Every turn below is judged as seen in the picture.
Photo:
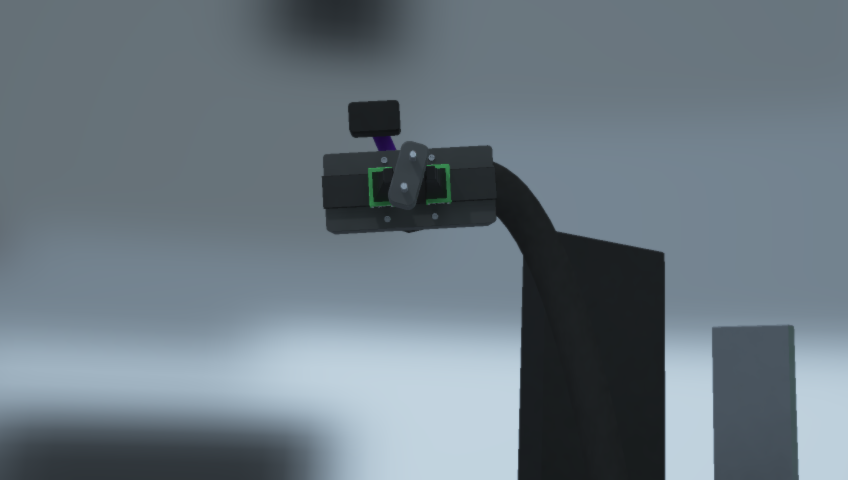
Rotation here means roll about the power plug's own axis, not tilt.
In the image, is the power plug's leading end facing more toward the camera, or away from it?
Toward
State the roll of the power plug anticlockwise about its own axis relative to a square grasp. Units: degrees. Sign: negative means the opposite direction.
-19
